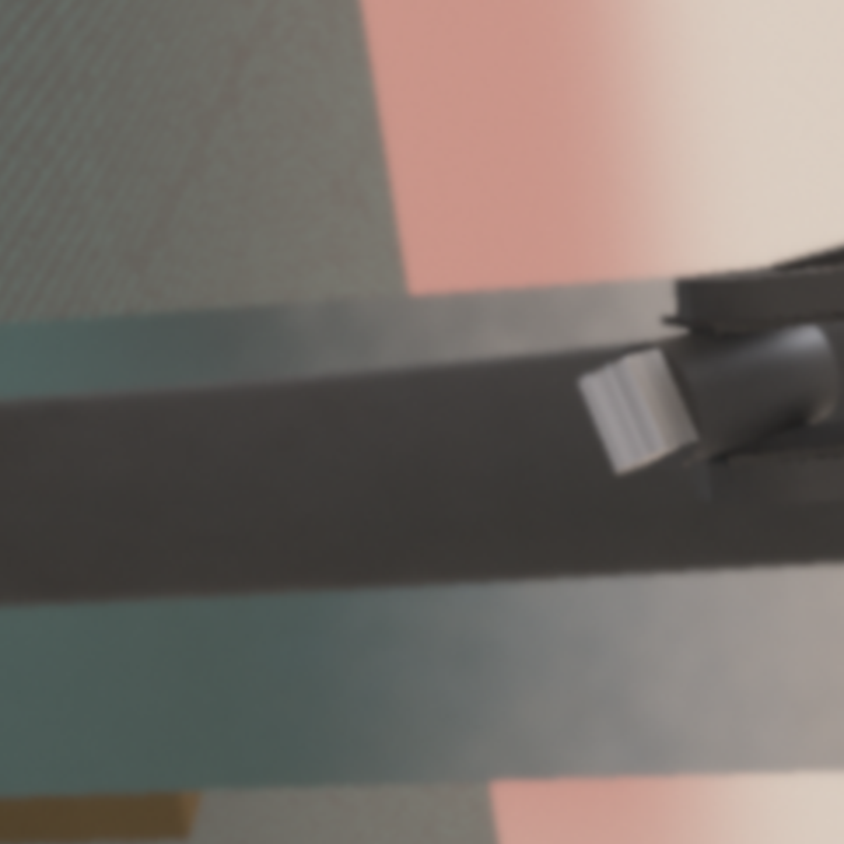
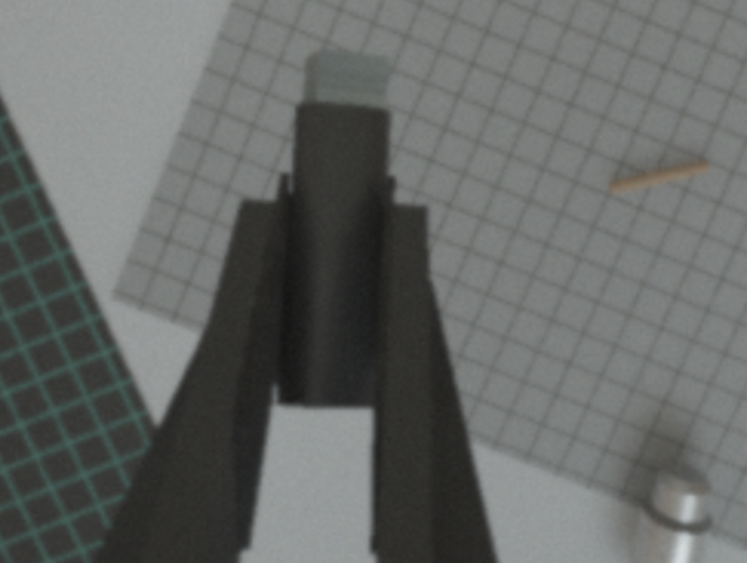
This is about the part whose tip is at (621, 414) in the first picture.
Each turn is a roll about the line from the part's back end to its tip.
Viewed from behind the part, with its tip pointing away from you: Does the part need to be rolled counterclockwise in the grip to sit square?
yes
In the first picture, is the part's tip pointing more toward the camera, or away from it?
toward
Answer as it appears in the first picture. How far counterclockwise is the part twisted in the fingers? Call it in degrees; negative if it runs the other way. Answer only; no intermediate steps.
+21
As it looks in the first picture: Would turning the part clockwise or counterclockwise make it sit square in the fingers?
clockwise
